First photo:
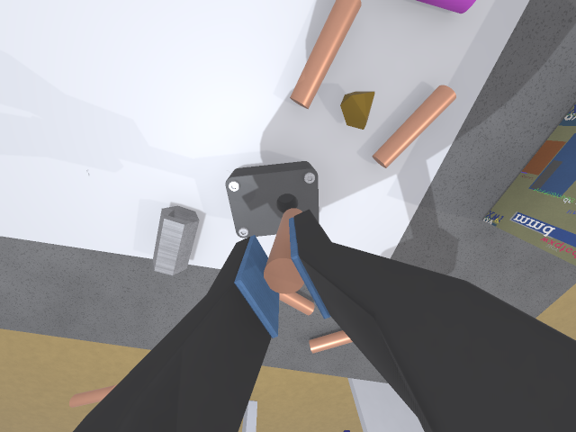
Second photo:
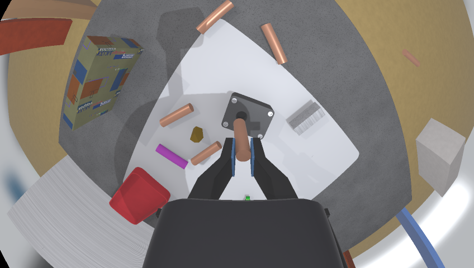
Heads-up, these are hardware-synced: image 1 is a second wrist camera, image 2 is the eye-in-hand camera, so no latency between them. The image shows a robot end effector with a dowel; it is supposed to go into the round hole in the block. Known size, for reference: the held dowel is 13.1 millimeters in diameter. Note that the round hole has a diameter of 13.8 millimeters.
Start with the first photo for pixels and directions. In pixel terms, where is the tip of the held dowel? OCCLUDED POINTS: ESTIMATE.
(293, 219)
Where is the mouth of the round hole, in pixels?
(287, 204)
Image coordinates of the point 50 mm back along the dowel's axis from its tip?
(285, 269)
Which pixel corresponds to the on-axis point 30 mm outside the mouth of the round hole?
(290, 224)
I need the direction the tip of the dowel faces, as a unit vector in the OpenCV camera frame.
[0.10, -0.34, 0.94]
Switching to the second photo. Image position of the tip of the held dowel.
(239, 123)
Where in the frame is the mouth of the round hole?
(241, 116)
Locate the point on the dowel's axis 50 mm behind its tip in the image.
(243, 152)
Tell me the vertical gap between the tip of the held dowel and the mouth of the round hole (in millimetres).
25.3 mm
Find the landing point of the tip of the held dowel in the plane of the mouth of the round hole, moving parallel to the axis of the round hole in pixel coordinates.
(239, 116)
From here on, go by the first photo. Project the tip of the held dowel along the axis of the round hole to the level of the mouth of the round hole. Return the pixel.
(290, 203)
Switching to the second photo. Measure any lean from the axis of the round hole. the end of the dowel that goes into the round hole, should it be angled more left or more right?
right
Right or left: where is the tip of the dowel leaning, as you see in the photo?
left
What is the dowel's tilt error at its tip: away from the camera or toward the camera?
The tip is off by 9° toward the camera.
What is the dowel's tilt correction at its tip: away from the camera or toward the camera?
The tip needs 9° away from the camera.
